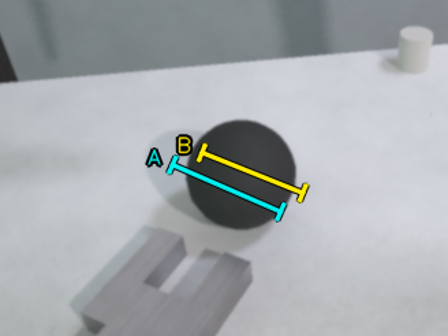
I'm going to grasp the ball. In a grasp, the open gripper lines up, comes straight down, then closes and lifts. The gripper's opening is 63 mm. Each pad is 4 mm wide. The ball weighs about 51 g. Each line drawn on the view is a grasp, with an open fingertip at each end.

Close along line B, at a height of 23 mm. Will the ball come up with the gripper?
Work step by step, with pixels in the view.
Open fingertips: [202, 152] and [302, 193]
Way in: clear.
The fingers overlap it by 31 mm from their tips.
Width at the pads: 53 mm
Once gripped, the pads press on it about 10° from head-on.
Weight: about 51 g
Center of mass: [241, 174], 7 mm horizontally from the middle of where it's gripped
The pads can hold that.
Answer: Yes
